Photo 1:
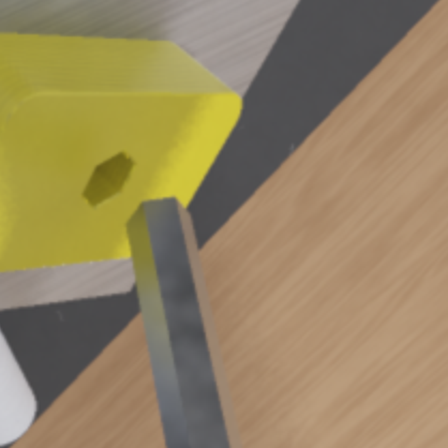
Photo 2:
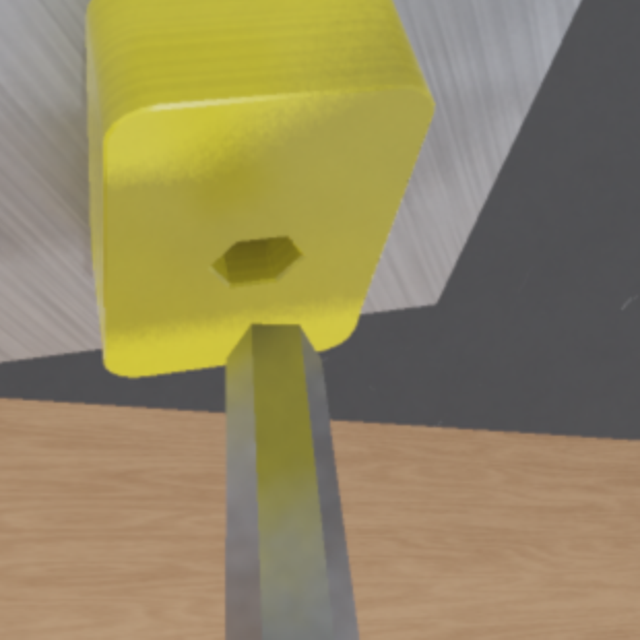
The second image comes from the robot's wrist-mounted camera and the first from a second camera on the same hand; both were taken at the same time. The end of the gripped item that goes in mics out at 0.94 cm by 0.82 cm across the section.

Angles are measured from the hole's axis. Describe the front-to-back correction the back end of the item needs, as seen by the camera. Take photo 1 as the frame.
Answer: Leaning away from the camera
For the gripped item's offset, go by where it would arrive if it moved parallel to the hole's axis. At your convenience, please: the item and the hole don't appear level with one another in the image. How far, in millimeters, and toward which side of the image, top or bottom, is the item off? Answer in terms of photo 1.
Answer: Toward the top, 0.9 mm
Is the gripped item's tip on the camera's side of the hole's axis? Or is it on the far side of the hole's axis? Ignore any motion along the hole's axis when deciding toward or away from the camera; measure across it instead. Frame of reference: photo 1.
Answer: far side
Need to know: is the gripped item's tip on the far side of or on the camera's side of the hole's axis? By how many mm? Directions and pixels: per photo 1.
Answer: 1.9 mm to the far side
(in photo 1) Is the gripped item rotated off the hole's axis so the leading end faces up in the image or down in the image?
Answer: up
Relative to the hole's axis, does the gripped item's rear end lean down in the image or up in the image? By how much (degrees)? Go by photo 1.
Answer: 23° down
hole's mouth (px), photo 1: (109,180)
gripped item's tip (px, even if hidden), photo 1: (156,216)
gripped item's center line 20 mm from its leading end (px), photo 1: (177,318)
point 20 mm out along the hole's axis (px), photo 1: (193,260)
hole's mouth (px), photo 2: (257,262)
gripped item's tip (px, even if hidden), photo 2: (273,355)
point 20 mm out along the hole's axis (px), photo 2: (301,450)
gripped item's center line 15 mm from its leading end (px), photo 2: (280,462)
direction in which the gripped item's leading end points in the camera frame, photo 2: [-0.02, -0.36, 0.93]
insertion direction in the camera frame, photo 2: [-0.20, -0.75, 0.64]
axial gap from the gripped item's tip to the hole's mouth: 9.4 mm
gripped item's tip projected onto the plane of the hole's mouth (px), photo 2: (254,273)
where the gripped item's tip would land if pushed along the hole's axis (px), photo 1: (118,180)
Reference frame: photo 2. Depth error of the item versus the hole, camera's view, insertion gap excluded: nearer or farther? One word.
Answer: farther
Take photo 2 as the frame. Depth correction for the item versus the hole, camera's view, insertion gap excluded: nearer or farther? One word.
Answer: nearer
